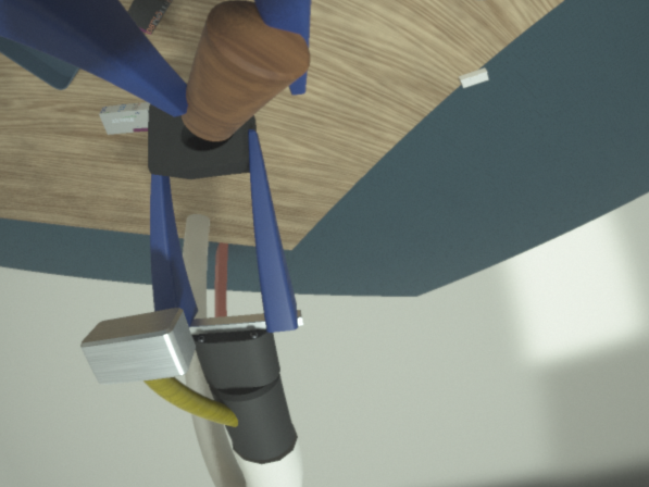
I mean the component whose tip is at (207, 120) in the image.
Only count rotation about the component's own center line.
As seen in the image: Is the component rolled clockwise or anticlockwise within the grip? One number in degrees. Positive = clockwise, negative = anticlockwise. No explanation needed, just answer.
+31
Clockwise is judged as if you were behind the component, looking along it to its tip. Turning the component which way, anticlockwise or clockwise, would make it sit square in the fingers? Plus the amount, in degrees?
anticlockwise, 31°
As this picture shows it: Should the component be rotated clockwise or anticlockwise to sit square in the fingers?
anticlockwise
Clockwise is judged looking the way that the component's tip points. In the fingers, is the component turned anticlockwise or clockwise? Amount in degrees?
clockwise, 31°
